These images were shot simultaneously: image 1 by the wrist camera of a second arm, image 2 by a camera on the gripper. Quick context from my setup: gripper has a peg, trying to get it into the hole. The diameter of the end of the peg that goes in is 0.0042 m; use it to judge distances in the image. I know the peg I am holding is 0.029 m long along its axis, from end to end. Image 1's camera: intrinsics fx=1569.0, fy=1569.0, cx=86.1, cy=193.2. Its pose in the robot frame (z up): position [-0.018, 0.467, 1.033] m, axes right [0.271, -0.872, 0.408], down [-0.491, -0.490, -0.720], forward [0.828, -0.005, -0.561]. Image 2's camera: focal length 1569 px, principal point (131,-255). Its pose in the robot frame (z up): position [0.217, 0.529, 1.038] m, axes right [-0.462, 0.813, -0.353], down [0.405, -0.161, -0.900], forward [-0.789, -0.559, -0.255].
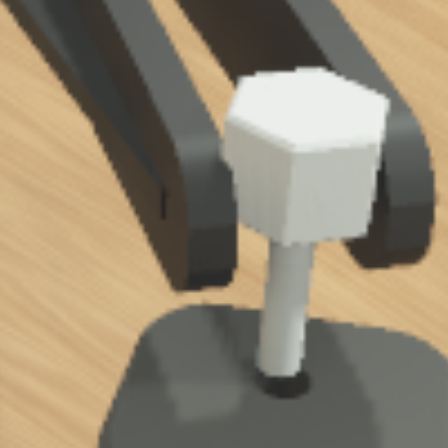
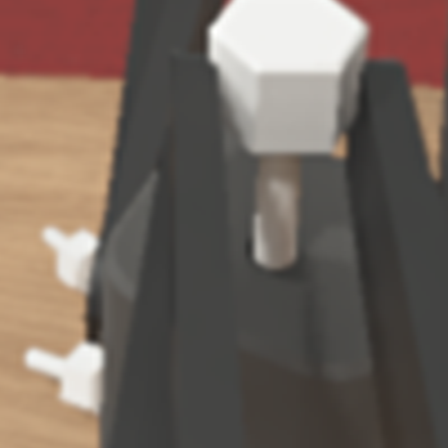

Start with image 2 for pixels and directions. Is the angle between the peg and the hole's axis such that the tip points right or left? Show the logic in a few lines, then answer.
Tip at (274,255)
20 mm back along its center line: (284,99)
If it were straight, that would be at (289,105)
The difference has a component of 5.5 px left
At about 10.32 px/mm, that's 5.5 / 10.32 = 0.5 mm
Its rear end leans asin(0.5 / 20) = 1° that way, so its tip points right
=> right
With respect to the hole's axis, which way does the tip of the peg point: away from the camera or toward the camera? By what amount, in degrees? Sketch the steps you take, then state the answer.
If it were straight, the peg would be seen about 44° from end-on
It's seen about 47° from end-on
Its rear end leans 47 - 44 = 3° away from the camera, so its tip points toward the camera
=> toward, 3°
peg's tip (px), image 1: (278,365)
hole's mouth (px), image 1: (283,381)
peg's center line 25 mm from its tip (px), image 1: (303,142)
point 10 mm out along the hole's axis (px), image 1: (289,294)
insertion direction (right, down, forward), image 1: [0.01, 0.86, 0.51]
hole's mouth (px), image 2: (272,250)
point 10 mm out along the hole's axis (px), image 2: (279,178)
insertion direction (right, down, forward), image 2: [-0.03, 0.88, 0.47]
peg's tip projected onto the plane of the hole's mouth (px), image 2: (273,261)
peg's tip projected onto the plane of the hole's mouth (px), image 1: (278,372)
